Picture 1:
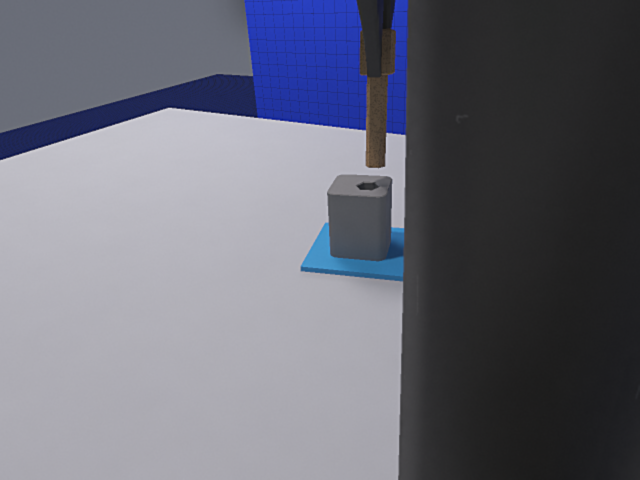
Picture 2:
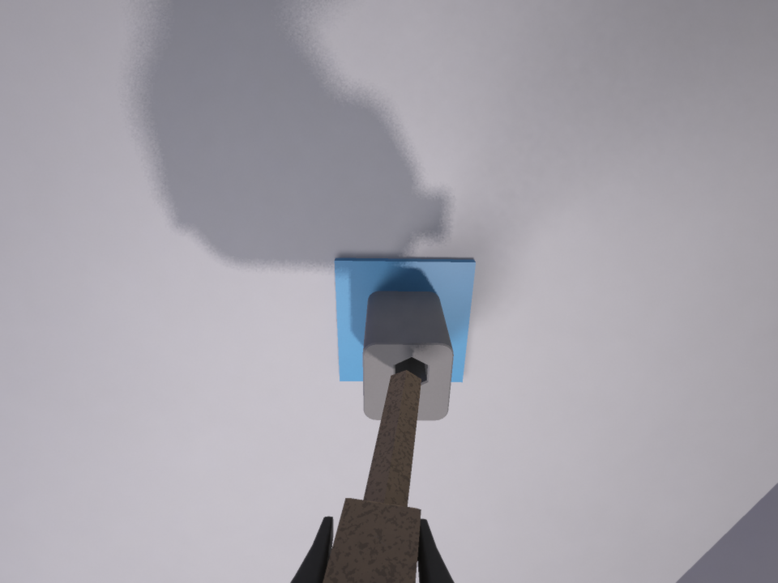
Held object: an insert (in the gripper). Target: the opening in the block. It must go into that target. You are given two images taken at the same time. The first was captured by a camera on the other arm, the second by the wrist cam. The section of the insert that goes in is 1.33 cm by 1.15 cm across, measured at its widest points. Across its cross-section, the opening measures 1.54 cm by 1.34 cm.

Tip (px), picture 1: (375,166)
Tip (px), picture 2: (405,384)
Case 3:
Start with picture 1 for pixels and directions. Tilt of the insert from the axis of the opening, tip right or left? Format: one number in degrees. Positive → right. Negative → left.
-1.2
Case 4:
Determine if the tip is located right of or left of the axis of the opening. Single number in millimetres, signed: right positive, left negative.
5.0
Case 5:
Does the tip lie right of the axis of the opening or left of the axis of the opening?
Right
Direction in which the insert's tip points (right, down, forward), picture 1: [0.03, 0.93, 0.36]
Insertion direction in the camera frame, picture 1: [0.06, 0.87, 0.49]
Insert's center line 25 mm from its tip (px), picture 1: (376,127)
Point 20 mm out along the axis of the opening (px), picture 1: (367,157)
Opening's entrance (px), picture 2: (411,373)
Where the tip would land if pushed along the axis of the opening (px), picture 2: (404,364)
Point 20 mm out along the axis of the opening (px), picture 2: (414,406)
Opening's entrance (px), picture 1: (367,185)
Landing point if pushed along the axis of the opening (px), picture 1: (375,184)
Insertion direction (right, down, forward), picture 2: [0.00, -0.43, 0.90]
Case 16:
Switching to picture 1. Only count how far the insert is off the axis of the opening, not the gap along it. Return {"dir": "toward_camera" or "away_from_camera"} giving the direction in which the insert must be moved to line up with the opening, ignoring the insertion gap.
{"dir": "toward_camera"}
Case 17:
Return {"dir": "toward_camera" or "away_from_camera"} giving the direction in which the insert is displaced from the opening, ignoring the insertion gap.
{"dir": "away_from_camera"}
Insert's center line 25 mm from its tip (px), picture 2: (397,432)
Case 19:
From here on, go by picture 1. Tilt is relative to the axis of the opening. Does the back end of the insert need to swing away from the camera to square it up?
No
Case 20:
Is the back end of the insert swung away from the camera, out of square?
Yes
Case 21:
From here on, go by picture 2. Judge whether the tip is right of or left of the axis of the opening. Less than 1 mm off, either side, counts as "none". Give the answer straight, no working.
Left
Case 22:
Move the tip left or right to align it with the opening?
Right
